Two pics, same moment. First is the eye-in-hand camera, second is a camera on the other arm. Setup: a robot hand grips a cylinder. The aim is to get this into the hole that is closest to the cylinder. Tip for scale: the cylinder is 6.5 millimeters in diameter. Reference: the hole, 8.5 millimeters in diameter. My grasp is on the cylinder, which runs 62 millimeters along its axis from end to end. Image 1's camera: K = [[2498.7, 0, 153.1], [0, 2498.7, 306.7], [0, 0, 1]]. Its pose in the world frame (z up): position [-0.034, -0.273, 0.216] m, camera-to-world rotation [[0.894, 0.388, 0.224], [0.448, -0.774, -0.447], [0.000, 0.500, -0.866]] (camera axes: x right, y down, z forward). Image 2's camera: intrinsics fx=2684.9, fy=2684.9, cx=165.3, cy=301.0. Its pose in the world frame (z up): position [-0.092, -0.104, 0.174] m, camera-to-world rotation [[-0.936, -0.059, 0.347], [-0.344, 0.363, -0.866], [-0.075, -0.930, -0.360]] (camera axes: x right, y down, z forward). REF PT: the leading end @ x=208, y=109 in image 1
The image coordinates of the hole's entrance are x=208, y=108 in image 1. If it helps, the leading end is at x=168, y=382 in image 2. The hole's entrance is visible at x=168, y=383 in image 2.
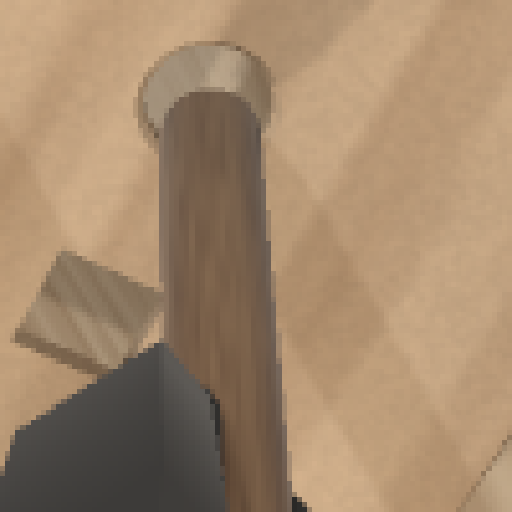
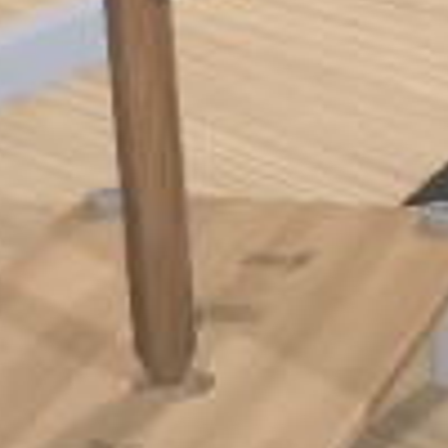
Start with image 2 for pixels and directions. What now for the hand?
It's lined up and straight, so guide it straight in.
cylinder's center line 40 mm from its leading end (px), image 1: x=224, y=447
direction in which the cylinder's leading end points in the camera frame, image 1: [0.00, -0.50, 0.87]
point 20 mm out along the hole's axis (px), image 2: x=153, y=195
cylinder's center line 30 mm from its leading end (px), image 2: x=145, y=96
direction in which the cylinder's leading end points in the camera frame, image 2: [0.08, 0.93, 0.36]
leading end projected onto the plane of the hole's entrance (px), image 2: x=168, y=383
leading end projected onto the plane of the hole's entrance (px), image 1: x=208, y=108
